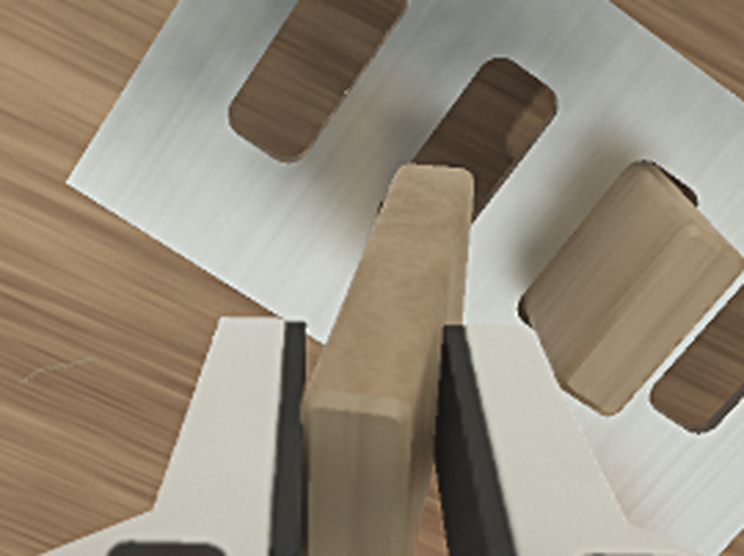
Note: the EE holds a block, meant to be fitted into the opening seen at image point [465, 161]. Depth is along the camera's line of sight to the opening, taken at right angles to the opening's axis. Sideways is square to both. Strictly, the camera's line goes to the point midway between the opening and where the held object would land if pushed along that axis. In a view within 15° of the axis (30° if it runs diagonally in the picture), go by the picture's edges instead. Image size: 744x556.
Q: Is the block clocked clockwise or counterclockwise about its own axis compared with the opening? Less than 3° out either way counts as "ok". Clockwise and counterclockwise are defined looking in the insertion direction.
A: Counterclockwise
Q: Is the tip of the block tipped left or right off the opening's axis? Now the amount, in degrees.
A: Right, 13°
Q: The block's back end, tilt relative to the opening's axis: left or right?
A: Left
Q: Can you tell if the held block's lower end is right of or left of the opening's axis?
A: Left
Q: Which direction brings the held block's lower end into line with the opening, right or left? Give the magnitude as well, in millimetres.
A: Right, 7.0 mm
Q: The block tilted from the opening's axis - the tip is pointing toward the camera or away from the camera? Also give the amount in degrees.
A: Toward, 1°
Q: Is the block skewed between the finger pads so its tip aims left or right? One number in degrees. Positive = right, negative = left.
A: 11
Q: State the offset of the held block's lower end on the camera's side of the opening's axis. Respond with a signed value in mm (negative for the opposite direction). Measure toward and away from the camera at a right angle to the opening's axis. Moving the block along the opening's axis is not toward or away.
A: -5.1
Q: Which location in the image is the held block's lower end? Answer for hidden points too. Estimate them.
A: (430, 258)
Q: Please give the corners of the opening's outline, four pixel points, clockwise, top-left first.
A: (494, 47), (568, 100), (438, 267), (367, 220)
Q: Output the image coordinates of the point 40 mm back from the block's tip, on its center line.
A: (364, 474)
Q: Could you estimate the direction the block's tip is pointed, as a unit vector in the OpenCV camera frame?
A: [0.22, -0.49, 0.85]
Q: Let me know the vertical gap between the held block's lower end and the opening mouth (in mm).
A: 11.0 mm
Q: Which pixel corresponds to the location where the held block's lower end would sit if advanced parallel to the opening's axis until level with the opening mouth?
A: (420, 225)
